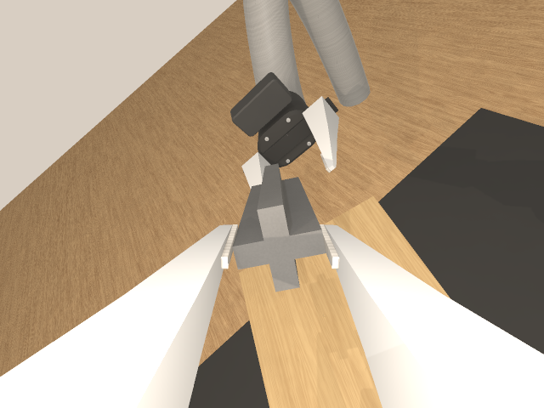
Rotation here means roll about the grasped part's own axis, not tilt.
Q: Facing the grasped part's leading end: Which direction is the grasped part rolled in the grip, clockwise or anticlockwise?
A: clockwise
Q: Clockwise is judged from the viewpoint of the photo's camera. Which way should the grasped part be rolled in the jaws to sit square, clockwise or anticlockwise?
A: clockwise
